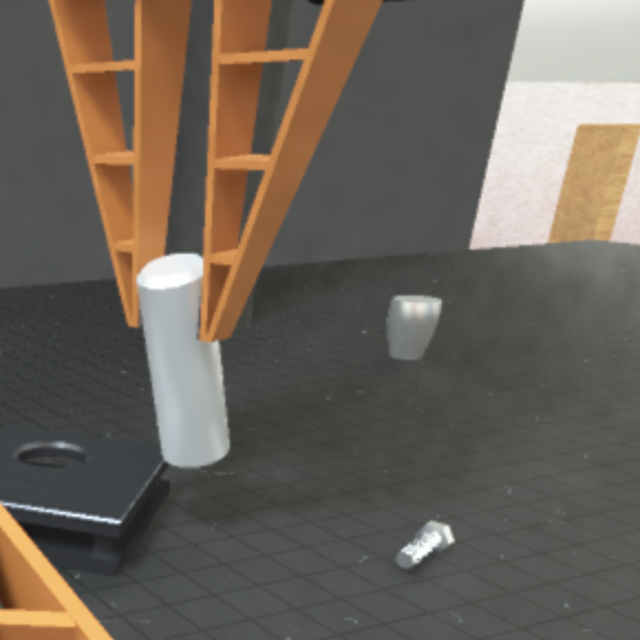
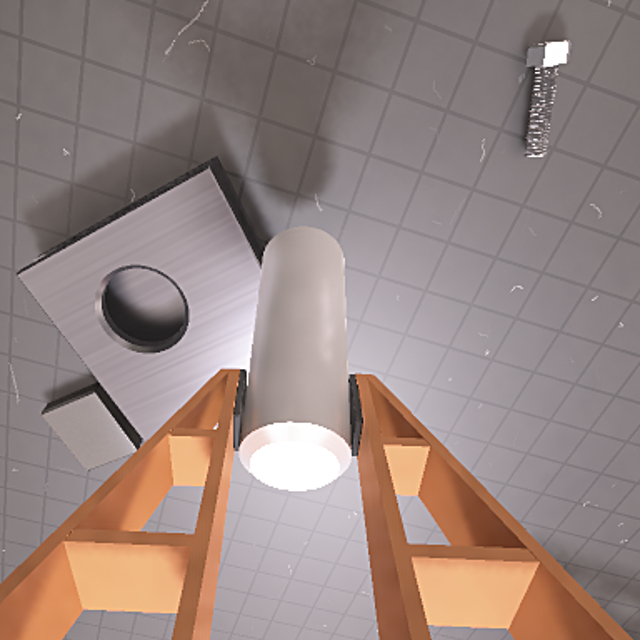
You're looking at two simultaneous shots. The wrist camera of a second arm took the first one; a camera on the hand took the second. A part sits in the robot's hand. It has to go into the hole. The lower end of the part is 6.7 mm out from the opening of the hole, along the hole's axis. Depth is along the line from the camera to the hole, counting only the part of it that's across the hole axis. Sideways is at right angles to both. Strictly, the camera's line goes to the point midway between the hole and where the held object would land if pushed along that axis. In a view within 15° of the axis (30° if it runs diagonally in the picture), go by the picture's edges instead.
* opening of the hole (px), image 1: [52, 454]
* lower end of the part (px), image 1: [196, 455]
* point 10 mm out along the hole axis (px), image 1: [53, 423]
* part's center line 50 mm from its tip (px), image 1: [175, 290]
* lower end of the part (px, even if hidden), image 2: [303, 257]
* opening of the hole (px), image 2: [142, 311]
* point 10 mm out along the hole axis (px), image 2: [132, 327]
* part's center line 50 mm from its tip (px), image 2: [295, 433]
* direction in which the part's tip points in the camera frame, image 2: [0.06, -0.76, 0.64]
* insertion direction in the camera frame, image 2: [0.03, -0.53, 0.85]
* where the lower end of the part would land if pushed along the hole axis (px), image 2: [302, 248]
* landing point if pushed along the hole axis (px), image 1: [193, 477]
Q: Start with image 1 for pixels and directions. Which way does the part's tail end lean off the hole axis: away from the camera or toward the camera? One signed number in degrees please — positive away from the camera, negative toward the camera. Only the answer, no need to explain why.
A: -12.6
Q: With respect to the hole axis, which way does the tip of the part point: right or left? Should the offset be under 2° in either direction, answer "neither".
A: right
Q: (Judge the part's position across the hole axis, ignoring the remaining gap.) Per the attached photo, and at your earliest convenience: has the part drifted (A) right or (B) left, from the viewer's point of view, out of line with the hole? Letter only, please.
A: A
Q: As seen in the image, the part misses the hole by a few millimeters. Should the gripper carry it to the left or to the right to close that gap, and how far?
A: To the left, 42.0 mm
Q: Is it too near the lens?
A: Yes
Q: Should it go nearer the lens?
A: No
